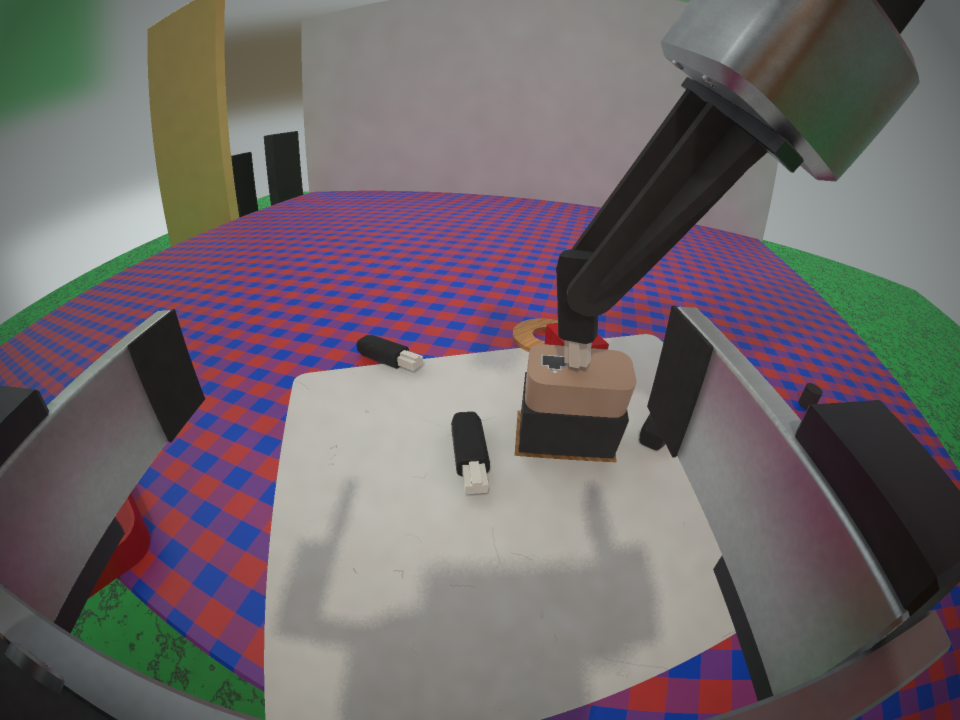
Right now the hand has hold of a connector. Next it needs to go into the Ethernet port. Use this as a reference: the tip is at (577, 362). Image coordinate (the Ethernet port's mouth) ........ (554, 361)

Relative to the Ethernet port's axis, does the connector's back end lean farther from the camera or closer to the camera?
Farther
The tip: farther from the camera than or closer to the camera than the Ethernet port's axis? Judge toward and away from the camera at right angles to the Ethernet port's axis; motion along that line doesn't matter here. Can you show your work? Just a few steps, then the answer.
Tip at (577, 362), Ethernet port at (554, 361)
Gap along the axis ≈ 3.3 mm
Pushed straight in, it lands at (576, 367)
Its miss has a component of 1.7 px closer to the camera
Scale that way ≈ 1.31 px/mm
Offset = 1.7 / 1.31 = 1.3 mm
Answer: Closer
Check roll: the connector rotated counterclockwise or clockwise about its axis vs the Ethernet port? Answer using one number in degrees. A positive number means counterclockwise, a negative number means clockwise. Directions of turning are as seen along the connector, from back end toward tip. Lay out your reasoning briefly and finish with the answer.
Across its tip, its midline runs from (566, 359) to (588, 364)
Matched to the Ethernet port, that would run from (566, 362) to (589, 361)
So it's rolled about 25° clockwise
Answer: -25
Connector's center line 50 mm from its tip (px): (577, 266)
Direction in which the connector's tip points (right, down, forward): [0.12, 0.83, 0.54]
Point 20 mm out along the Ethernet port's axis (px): (559, 329)
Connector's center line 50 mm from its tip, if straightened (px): (594, 274)
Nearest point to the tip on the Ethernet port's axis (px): (555, 356)
